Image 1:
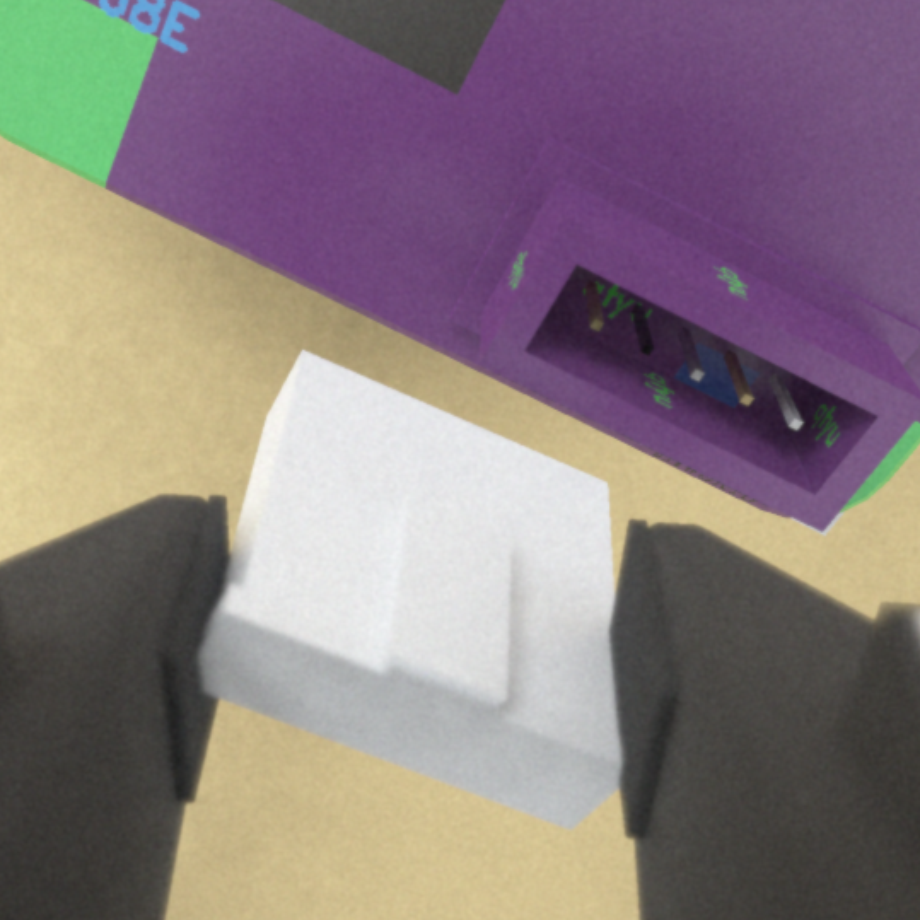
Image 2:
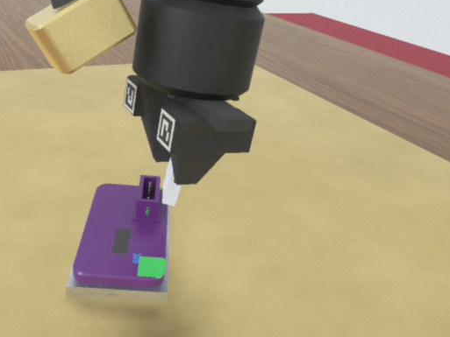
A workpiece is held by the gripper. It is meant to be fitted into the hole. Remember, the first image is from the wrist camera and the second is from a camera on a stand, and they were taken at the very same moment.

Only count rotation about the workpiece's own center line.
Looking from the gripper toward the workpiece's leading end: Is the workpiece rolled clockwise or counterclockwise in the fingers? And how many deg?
24 degrees clockwise
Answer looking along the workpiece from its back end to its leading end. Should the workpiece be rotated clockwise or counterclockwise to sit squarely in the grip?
counterclockwise
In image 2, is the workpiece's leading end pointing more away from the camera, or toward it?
away
